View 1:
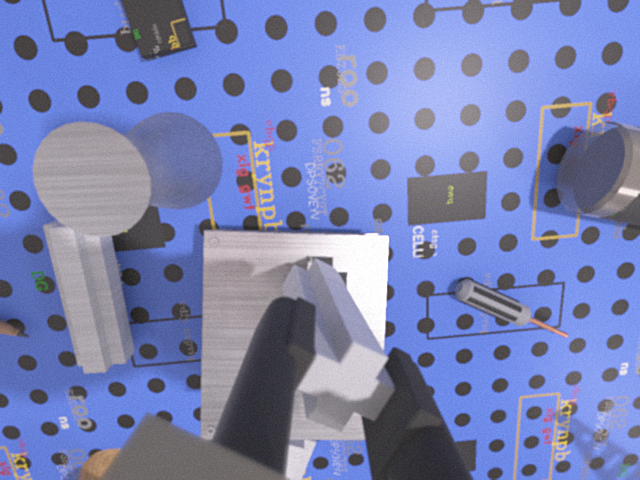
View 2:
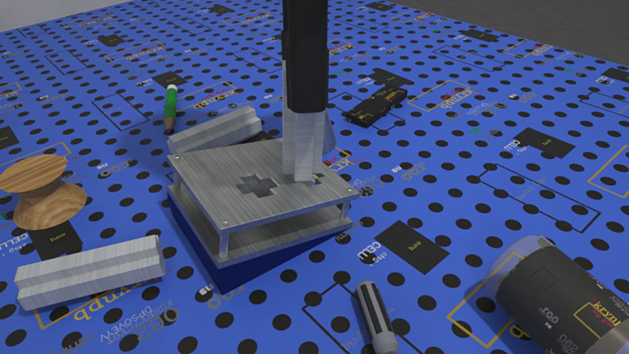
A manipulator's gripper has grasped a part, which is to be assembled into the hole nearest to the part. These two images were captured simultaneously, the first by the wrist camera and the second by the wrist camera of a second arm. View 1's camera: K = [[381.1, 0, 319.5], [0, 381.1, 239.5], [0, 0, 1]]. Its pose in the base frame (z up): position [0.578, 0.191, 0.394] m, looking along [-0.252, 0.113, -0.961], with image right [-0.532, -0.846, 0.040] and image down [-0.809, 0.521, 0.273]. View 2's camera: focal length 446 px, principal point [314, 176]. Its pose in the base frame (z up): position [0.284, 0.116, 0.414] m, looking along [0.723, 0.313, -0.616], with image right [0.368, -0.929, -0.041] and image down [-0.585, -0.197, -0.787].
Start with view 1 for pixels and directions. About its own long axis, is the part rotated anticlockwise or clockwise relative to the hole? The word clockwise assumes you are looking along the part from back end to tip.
Clockwise
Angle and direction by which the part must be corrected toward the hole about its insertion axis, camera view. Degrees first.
27° counterclockwise
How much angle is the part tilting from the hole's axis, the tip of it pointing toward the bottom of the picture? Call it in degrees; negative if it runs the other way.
-11
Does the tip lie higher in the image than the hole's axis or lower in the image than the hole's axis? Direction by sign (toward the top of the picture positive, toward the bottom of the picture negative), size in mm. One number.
-0.3
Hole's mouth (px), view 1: [319, 284]
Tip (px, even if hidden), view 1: [312, 286]
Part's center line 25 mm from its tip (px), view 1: [319, 306]
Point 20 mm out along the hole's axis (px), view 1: [321, 291]
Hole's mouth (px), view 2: [304, 175]
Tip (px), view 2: [301, 169]
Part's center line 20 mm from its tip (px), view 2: [302, 147]
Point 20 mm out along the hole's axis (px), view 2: [308, 150]
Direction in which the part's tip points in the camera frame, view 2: [-0.05, 0.75, 0.66]
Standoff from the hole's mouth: 3.1 mm
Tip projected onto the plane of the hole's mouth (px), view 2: [300, 172]
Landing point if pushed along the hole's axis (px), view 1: [311, 284]
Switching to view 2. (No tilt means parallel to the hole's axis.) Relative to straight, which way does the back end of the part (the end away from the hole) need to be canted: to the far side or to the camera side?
Far side
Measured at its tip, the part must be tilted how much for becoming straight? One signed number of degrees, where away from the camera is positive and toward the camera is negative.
-11°
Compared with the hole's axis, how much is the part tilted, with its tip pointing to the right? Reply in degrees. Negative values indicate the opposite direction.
5
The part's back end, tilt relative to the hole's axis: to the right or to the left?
Left
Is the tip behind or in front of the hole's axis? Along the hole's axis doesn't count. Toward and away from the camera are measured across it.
Behind
